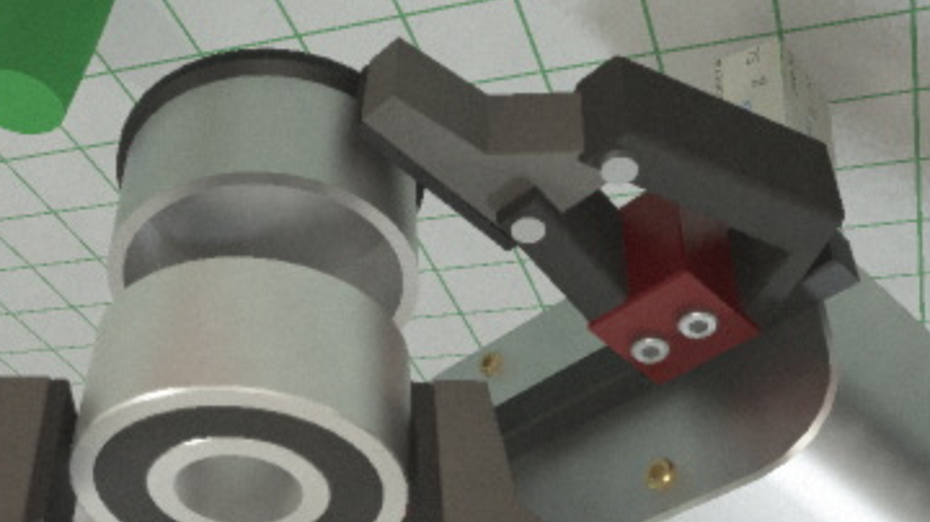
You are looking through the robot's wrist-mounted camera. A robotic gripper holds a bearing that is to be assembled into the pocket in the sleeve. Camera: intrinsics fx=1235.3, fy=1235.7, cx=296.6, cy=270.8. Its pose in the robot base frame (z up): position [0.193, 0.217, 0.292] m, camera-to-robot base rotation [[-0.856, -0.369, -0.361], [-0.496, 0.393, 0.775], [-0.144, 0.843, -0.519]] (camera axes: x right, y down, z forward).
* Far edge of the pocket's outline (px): (256, 370)
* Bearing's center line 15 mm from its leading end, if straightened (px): (243, 472)
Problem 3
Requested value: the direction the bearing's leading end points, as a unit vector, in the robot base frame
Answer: [-0.02, 0.20, -0.98]
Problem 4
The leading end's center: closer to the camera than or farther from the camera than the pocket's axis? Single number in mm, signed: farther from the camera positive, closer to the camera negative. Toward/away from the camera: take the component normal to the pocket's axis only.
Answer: -9.6
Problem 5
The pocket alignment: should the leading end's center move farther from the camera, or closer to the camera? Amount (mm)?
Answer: Farther, 9.6 mm
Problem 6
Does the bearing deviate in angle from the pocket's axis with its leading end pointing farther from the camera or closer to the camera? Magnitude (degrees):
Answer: 0°
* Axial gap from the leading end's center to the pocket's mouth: 20.9 mm
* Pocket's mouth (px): (263, 285)
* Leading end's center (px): (252, 364)
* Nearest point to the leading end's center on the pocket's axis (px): (253, 412)
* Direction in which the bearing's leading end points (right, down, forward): [0.06, -0.74, 0.67]
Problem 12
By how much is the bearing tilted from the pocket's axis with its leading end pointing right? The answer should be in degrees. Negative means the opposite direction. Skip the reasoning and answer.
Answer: 1
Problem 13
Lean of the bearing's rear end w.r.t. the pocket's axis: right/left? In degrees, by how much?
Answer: Left, 1°
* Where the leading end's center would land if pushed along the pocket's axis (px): (262, 236)
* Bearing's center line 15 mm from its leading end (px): (240, 472)
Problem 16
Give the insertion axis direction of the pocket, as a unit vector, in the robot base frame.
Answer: [0.00, 0.21, -0.98]
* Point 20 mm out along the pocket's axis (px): (254, 406)
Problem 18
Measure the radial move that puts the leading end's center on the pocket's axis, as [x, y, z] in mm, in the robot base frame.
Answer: [-4.9, 8.1, 1.7]
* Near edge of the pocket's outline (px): (270, 185)
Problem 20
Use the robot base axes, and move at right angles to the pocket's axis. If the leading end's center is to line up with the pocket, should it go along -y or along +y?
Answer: +y
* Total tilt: 1°
